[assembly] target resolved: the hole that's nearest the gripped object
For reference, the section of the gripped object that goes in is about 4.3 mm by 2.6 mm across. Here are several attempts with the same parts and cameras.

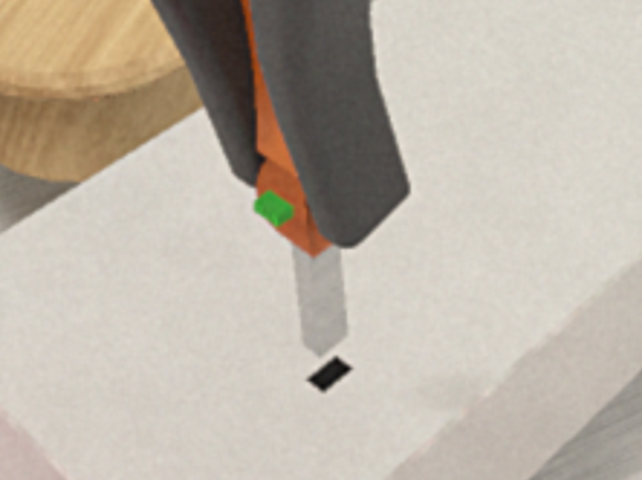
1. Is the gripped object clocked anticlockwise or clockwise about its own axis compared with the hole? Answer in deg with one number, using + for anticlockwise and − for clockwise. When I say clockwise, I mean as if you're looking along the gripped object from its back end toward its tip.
0

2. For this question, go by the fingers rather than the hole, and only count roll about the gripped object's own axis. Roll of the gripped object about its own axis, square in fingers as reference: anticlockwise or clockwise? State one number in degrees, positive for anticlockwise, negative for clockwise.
0

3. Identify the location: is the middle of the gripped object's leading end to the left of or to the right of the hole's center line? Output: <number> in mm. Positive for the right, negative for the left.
0.0
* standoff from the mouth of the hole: 5.2 mm

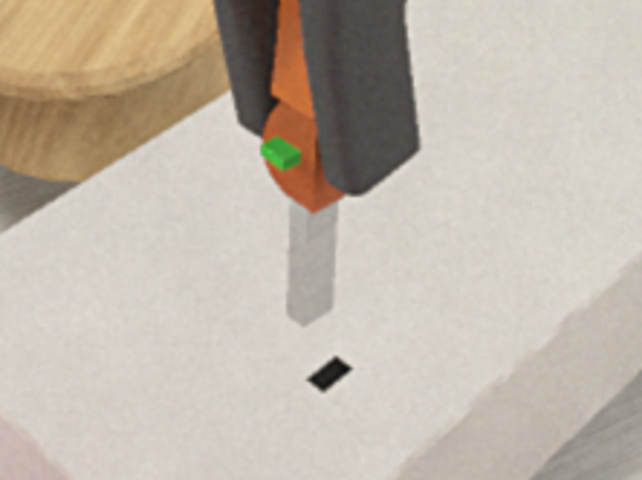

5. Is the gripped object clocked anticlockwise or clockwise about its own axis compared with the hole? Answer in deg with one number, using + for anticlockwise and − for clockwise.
0

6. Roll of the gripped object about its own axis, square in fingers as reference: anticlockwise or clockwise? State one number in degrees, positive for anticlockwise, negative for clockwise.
0

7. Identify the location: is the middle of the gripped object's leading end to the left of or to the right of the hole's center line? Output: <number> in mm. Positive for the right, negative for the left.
-1.4
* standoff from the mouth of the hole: 10.5 mm

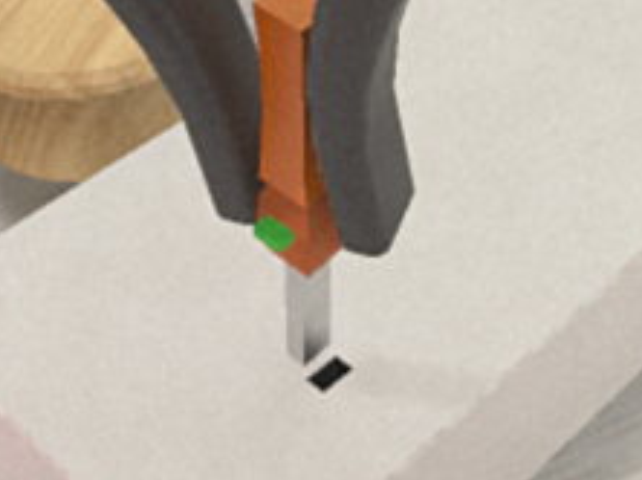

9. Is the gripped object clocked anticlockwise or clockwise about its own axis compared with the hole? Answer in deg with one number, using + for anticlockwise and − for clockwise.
+4

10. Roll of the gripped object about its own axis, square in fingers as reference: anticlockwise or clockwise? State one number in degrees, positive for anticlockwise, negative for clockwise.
-19

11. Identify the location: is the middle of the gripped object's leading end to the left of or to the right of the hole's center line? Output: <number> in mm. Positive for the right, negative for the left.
-1.9
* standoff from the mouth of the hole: 2.5 mm

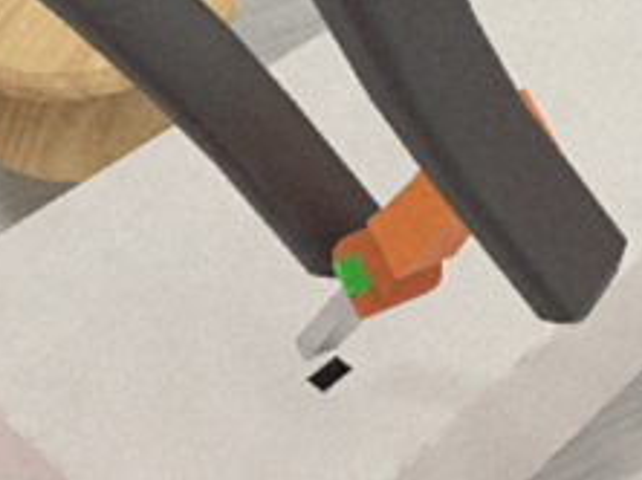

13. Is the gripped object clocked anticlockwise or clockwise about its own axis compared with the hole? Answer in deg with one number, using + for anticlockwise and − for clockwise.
-13

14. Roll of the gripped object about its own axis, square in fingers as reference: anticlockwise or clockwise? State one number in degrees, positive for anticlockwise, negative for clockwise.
-3

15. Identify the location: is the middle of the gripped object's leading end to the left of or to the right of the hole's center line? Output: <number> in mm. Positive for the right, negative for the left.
-1.3
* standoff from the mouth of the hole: 3.4 mm

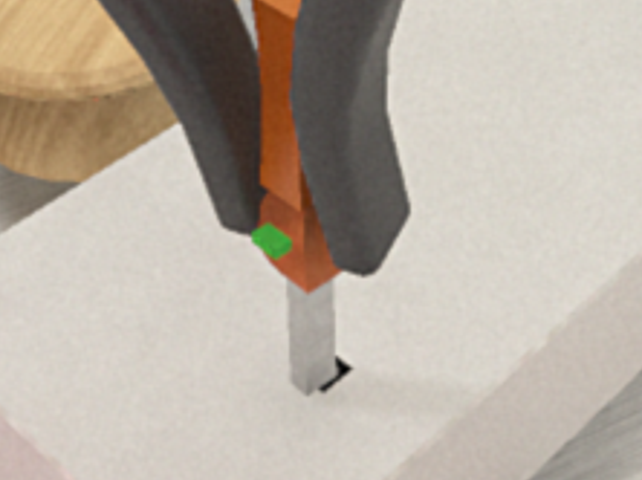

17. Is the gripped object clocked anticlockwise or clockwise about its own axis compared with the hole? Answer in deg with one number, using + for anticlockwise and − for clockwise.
-1

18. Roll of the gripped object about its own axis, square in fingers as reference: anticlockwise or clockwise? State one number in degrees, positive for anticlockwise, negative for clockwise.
-18

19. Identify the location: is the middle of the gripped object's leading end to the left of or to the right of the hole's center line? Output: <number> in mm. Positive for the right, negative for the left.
-1.8
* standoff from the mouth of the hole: 0.6 mm

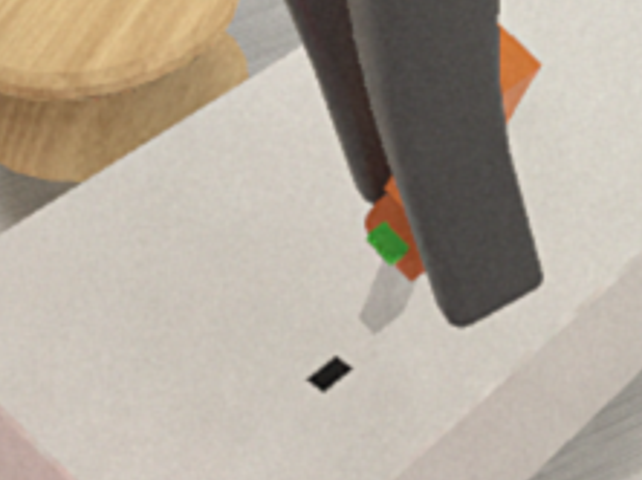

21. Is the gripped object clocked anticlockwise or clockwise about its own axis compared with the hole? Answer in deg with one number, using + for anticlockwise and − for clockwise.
-1

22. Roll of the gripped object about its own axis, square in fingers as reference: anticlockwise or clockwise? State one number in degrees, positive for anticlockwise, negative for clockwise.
+21

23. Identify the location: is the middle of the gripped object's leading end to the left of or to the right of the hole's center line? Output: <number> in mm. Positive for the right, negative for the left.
+6.1
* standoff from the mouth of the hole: 6.4 mm

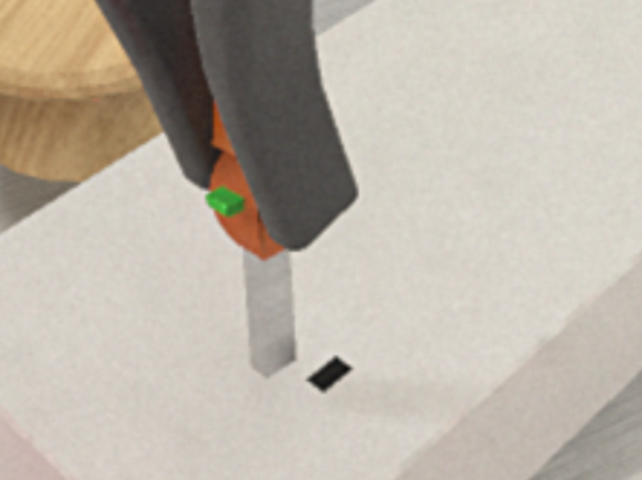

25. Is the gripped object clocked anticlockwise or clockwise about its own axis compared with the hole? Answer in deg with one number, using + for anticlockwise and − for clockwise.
0

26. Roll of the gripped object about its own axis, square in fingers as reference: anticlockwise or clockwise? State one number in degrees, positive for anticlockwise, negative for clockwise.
0

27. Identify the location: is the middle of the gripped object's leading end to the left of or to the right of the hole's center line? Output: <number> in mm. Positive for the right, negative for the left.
-5.9
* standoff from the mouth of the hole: 3.0 mm

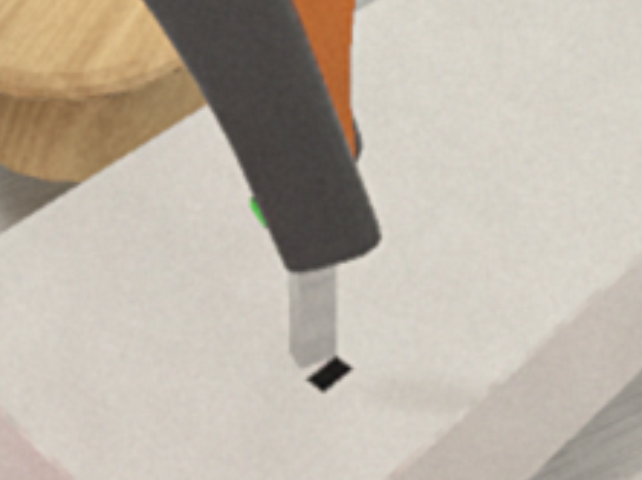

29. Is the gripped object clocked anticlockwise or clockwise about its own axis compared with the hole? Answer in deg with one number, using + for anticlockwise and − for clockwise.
-17

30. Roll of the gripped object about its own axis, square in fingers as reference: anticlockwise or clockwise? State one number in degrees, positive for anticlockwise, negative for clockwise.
+20

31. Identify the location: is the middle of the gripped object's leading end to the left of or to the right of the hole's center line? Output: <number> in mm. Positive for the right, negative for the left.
-1.6
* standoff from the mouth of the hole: 3.6 mm
